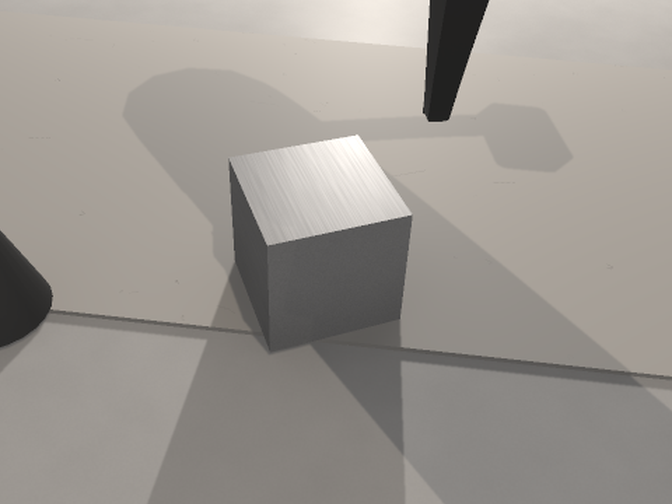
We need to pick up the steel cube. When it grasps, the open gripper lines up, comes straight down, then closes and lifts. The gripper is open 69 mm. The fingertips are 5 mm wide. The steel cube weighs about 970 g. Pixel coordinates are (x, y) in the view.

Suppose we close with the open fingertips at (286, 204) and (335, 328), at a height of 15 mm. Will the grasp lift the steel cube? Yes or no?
Yes
